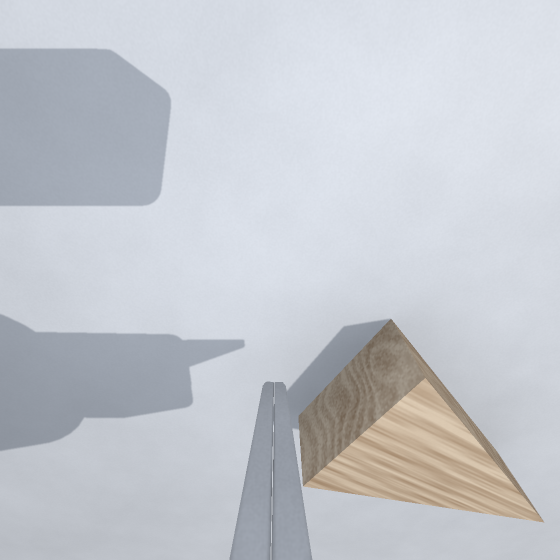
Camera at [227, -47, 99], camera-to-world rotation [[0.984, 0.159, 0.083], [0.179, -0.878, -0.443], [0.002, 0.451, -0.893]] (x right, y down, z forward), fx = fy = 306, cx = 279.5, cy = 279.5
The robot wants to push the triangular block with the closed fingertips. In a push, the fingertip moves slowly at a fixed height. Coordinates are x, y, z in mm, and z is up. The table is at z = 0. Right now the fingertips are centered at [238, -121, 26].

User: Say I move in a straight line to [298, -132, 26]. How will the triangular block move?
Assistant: It slides, and turns clockwise by about 20° (seen from above).
